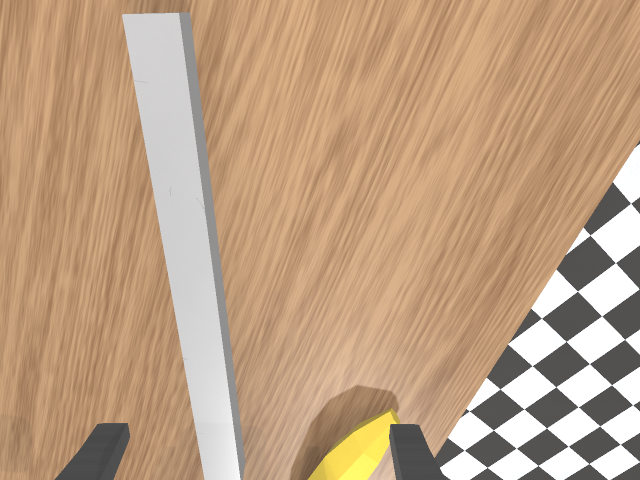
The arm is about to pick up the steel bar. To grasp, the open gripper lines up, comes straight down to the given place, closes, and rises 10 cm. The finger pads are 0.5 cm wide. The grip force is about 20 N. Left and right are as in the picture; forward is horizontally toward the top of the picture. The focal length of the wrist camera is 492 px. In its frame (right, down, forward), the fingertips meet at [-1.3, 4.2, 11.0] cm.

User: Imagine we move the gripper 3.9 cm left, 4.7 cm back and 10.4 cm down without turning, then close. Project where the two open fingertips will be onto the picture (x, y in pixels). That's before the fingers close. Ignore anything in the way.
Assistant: [135, 327] and [263, 328]

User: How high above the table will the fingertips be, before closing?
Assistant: 0.5 cm

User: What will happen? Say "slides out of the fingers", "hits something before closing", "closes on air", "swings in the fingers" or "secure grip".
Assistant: secure grip

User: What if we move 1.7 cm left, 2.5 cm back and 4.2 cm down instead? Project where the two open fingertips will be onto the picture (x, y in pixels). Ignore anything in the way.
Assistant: [131, 386] and [312, 387]

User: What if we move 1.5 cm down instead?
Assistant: [148, 383] and [381, 384]

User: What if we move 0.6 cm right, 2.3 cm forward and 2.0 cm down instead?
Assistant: [165, 293] and [407, 295]

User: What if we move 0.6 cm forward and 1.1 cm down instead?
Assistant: [140, 374] and [384, 375]

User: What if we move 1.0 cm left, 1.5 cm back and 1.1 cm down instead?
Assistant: [114, 438] and [340, 439]

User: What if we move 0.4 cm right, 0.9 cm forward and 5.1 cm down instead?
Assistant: [192, 278] and [380, 280]
